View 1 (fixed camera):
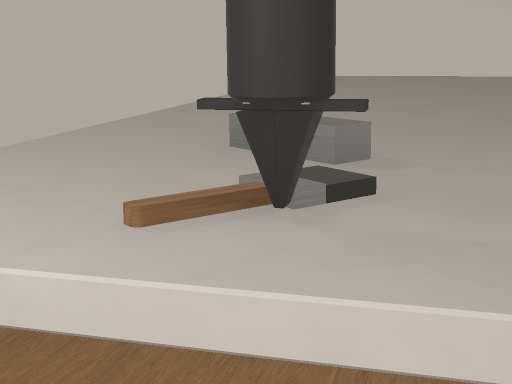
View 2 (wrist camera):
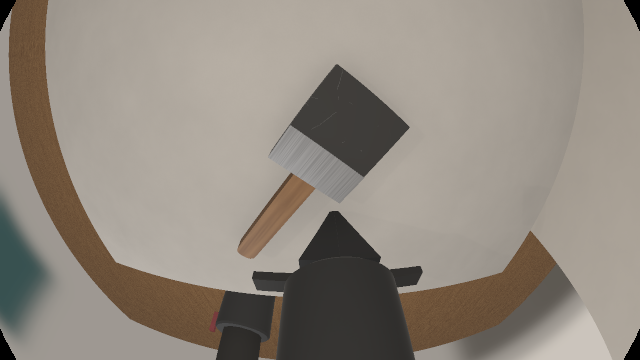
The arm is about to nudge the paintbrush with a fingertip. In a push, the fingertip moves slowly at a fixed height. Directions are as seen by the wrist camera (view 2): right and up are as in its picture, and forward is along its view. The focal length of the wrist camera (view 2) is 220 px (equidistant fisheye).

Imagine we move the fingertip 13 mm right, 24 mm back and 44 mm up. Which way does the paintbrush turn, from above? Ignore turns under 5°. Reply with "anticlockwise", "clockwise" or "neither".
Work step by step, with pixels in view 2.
The push goes from (333, 218) to (354, 159).
In view 2, it goes mostly up.
The center of mass is at (311, 170).
The push's line passes right of the center of mass.
Pushing up, right of the center of mass, turns it counterclockwise.
Answer: anticlockwise
